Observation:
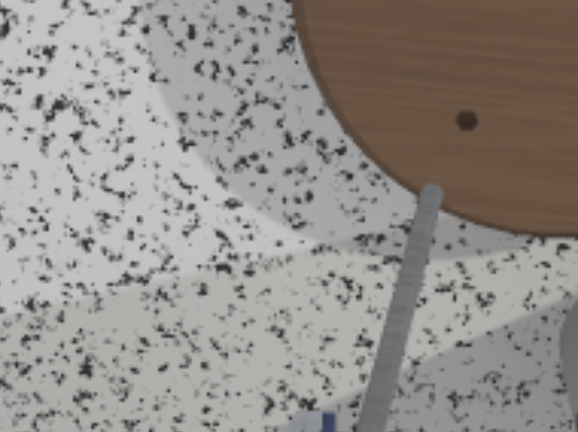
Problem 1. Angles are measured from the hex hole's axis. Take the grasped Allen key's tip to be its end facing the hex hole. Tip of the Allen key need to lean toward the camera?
No

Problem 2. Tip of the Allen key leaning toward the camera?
Yes

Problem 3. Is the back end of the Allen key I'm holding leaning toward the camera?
No.

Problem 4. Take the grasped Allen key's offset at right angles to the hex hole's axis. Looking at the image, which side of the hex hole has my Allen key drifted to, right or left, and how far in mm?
Left, 5.0 mm

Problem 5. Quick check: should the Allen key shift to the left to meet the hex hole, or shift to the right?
It should shift to the right.

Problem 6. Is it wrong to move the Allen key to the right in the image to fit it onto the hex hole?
No

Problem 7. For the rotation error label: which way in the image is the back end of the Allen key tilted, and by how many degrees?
Left, 7°

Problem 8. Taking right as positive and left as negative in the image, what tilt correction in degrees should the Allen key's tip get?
-7°

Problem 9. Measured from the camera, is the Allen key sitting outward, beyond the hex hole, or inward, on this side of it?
Inward

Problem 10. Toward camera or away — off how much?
3.8 mm toward the camera.

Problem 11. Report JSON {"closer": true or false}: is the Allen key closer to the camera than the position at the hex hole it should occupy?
{"closer": true}
